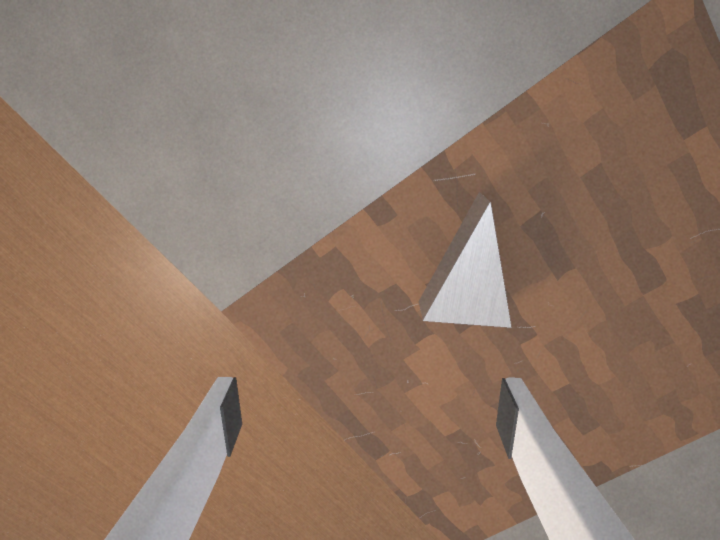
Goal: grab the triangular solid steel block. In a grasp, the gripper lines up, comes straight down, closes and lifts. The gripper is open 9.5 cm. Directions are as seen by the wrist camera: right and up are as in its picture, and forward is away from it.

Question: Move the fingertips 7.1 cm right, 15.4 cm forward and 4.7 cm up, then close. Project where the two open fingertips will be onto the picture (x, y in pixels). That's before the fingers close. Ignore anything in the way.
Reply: (398, 272) and (533, 272)

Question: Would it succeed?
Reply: Yes
